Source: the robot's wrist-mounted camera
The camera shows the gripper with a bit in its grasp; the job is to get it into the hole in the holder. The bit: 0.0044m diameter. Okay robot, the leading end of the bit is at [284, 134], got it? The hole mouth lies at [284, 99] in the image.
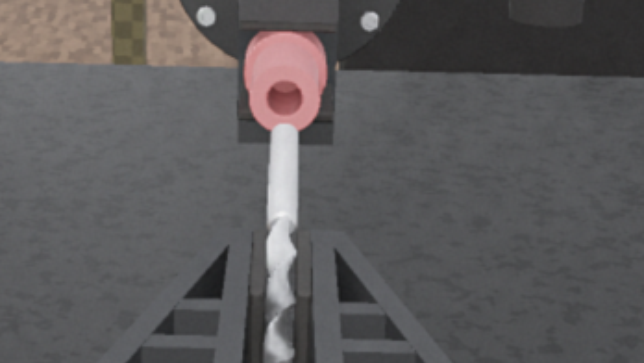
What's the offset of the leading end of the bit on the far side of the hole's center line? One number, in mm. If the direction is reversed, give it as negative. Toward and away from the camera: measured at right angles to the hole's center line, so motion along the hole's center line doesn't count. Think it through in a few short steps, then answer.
Leading end at [284, 134], hole at [284, 99]
Gap along the axis ≈ 13.2 mm
Pushed straight in, it lands at [285, 109]
Its miss has a component of 10.4 px further from the camera
Scale that way ≈ 5.71 px/mm
Offset = 10.4 / 5.71 = 1.8 mm
=> 1.8
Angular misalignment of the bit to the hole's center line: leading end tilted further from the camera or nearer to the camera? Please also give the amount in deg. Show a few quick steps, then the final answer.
Leading end at [284, 134]
50 mm back along its center line: [279, 330]
If it were straight, that would be at [281, 259]
The difference has a component of 74.4 px further from the camera
At about 7.12 px/mm, that's 74.4 / 7.12 = 10.4 mm
Its tail end leans asin(10.4 / 50) = 12° that way, so its leading end points nearer to the camera
=> nearer, 12°
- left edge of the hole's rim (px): [266, 98]
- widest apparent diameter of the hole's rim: 36 px
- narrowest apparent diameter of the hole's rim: 34 px
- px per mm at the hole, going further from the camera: 5.7
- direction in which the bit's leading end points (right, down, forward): [0.00, -0.59, 0.81]
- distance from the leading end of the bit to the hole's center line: 1.8 mm
